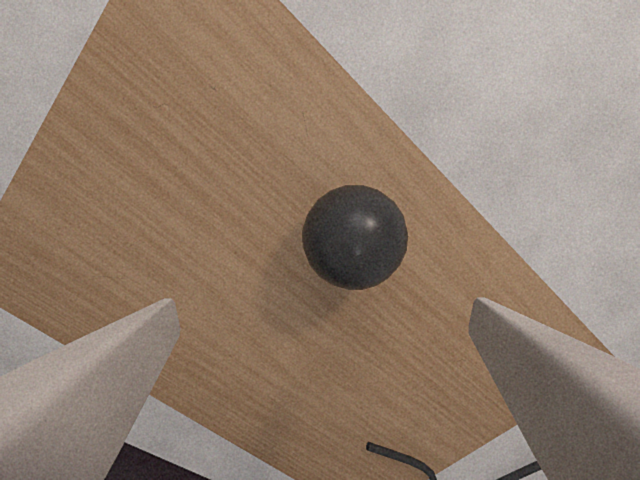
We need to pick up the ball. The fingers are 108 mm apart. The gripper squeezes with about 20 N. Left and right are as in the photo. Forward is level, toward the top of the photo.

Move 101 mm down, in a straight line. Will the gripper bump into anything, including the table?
Yes.
